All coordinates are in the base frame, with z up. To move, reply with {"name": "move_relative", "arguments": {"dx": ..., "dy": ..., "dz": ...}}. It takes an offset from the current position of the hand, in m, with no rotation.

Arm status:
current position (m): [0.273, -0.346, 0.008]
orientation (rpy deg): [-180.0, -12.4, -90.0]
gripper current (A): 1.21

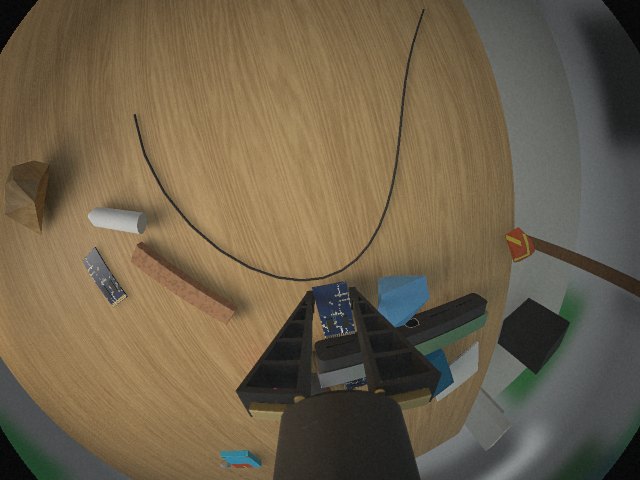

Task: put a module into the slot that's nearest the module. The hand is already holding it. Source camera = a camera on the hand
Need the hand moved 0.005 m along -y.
{"name": "move_relative", "arguments": {"dx": 0.000, "dy": -0.005, "dz": 0.000}}
